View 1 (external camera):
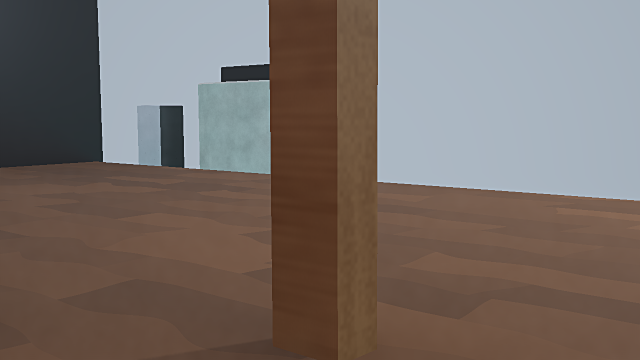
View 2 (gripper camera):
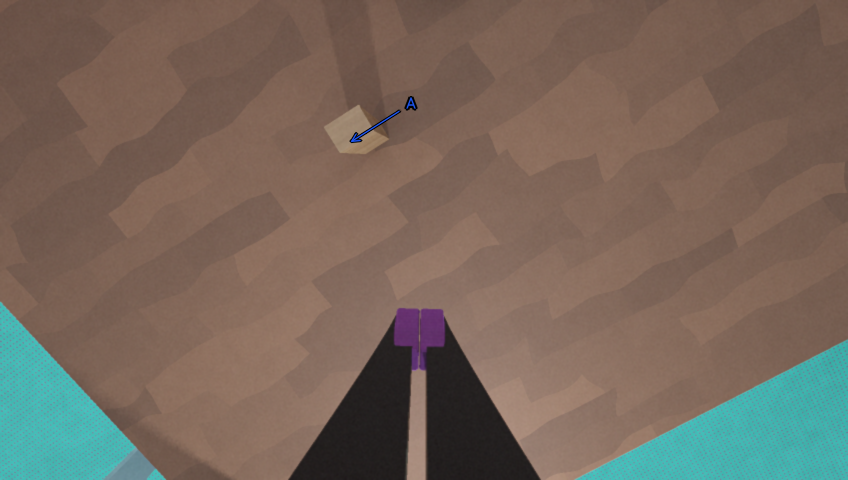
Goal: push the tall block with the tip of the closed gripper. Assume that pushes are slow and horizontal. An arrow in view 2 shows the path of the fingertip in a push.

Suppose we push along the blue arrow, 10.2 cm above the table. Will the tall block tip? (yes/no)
yes
